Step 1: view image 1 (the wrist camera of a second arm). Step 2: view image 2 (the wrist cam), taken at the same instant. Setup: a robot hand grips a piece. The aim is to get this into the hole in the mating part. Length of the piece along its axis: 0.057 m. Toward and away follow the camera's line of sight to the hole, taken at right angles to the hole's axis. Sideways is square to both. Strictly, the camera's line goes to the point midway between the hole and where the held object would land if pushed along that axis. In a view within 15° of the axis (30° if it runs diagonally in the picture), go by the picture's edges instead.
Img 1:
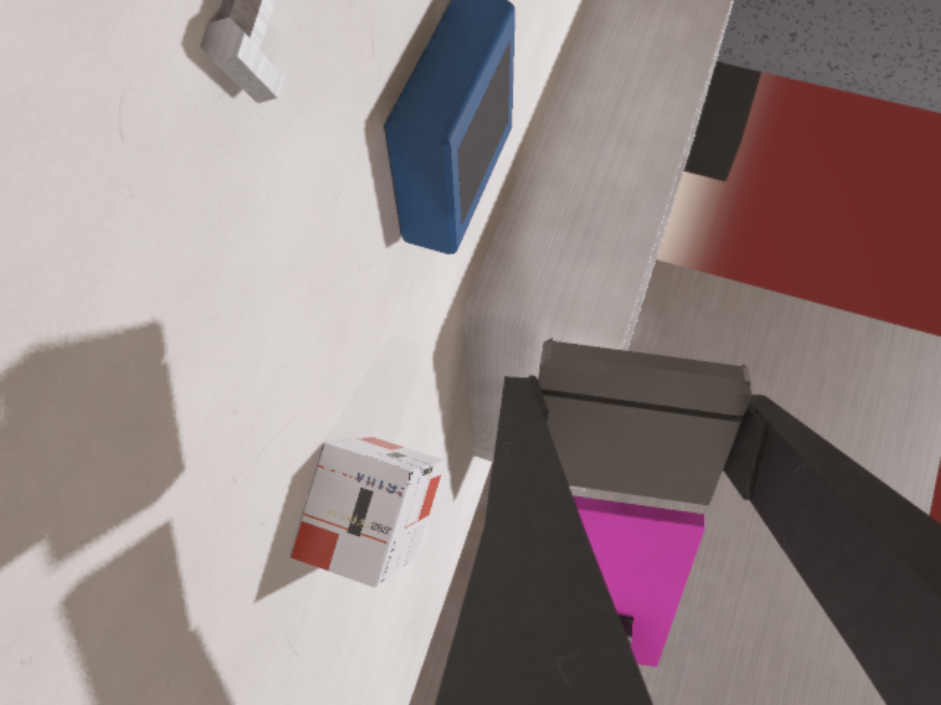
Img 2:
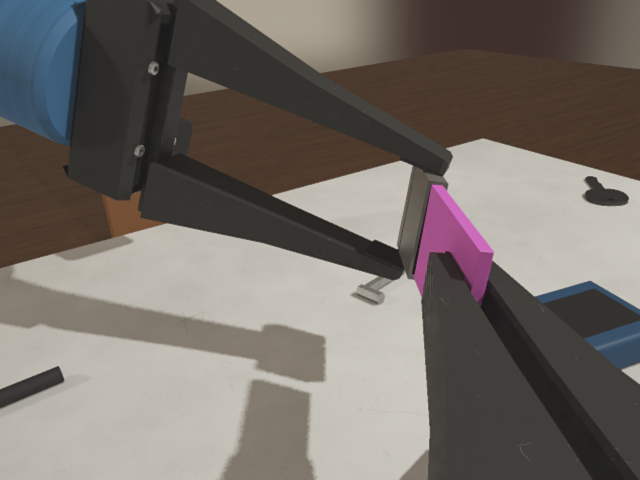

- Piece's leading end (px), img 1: (622, 508)
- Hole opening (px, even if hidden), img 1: (616, 479)
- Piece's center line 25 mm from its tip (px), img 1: (605, 577)
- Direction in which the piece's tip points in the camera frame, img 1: [0.04, -0.74, -0.67]
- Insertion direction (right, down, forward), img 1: [0.07, -0.74, -0.67]
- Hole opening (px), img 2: (427, 232)
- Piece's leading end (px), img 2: (427, 233)
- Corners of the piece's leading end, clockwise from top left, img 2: (431, 184), (442, 185), (424, 279), (413, 278)
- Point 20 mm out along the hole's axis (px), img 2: (438, 256)
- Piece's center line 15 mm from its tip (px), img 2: (437, 250)
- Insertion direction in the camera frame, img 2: [-0.02, -0.41, 0.91]
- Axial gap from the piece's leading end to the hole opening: 6.9 mm
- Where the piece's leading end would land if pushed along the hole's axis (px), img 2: (424, 225)
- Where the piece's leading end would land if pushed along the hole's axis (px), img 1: (628, 486)
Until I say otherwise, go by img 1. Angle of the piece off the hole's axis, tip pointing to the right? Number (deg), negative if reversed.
-1.4
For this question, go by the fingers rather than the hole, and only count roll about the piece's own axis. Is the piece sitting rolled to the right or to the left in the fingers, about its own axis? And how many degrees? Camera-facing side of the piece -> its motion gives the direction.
Right, 1.4°
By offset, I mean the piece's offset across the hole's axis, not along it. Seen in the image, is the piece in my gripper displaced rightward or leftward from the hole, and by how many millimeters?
Rightward, 2.7 mm
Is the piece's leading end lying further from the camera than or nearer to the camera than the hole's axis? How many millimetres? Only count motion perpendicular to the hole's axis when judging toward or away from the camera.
Nearer, 1.1 mm
